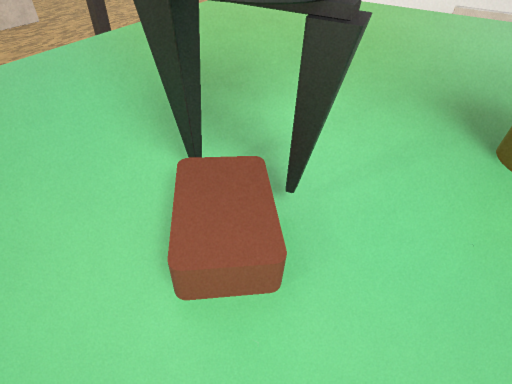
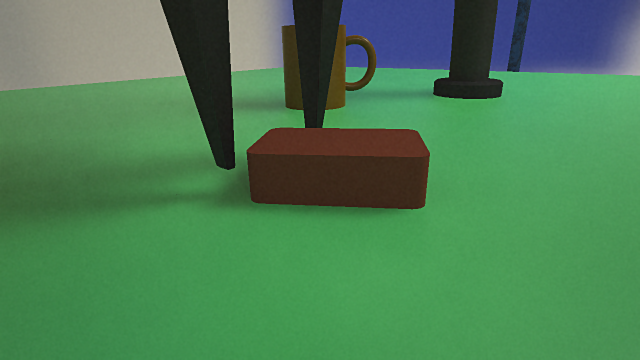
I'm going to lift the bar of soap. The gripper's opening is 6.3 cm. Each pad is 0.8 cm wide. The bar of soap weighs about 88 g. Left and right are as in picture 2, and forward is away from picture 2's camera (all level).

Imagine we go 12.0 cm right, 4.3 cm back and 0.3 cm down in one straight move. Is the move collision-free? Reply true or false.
false
